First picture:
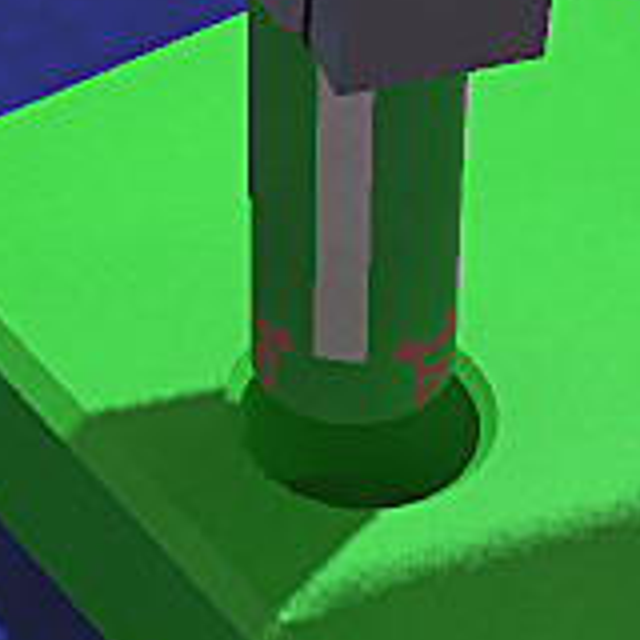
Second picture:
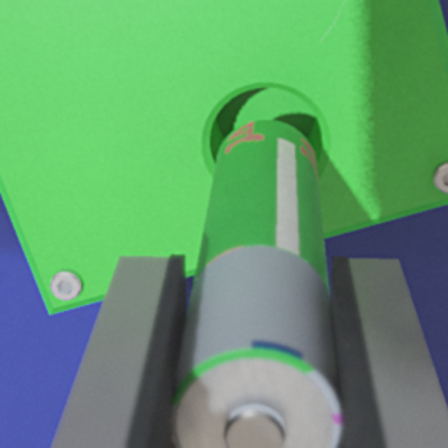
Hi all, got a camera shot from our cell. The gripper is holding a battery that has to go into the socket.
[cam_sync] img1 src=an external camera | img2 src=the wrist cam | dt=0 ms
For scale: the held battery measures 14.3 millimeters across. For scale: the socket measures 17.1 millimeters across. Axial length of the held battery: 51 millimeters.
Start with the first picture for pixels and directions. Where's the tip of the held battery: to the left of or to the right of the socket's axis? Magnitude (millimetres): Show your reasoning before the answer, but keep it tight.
Tip at (352, 354), socket at (360, 408)
Gap along the axis ≈ 5.6 mm
Pushed straight in, it lands at (347, 411)
Its miss has a component of 13.0 px to the left
Scale that way ≈ 14.25 px/mm
Offset = 13.0 / 14.25 = 0.9 mm
Answer: left, 0.9 mm
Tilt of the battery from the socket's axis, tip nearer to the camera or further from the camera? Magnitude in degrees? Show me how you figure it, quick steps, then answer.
Tip at (352, 354)
20 mm back along its center line: (356, 138)
If it were straight, that would be at (372, 139)
The difference has a component of 0.1 px further from the camera
At about 9.98 px/mm, that's 0.1 / 9.98 = 0.0 mm
Its tail end leans asin(0.0 / 20) = 0° that way
Answer: 0°
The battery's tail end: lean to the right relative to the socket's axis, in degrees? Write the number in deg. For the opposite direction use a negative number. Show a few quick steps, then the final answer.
Tip at (352, 354)
20 mm back along its center line: (356, 138)
If it were straight, that would be at (372, 139)
The difference has a component of 15.4 px to the left
At about 15.19 px/mm, that's 15.4 / 15.19 = 1.0 mm
Its tail end leans asin(1.0 / 20) = 3° that way, so its tip points to the right
Answer: -3
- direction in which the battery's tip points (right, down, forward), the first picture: [0.04, 0.78, 0.63]
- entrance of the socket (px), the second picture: (266, 144)
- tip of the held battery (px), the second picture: (266, 165)
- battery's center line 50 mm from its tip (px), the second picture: (254, 426)
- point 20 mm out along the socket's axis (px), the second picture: (266, 202)
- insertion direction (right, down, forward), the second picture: [0.00, -0.21, 0.98]
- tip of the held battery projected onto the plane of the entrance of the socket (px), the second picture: (266, 150)
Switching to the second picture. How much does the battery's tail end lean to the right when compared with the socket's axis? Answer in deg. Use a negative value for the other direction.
-1
